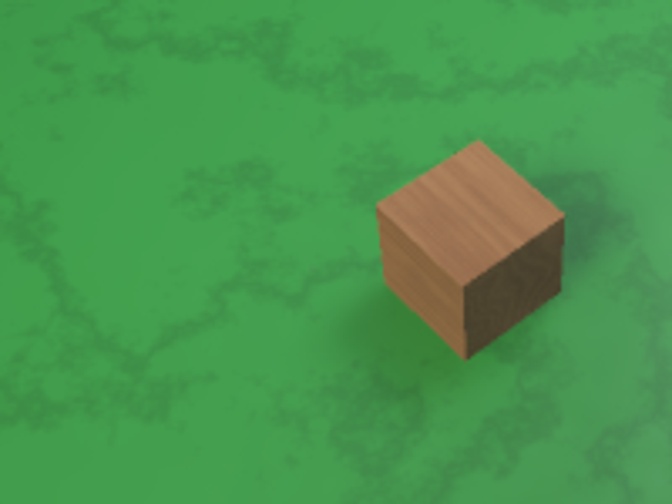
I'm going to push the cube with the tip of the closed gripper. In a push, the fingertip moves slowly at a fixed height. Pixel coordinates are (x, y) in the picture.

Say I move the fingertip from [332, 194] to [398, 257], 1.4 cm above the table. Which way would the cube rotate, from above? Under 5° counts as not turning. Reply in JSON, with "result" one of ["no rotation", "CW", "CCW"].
{"result": "CCW"}
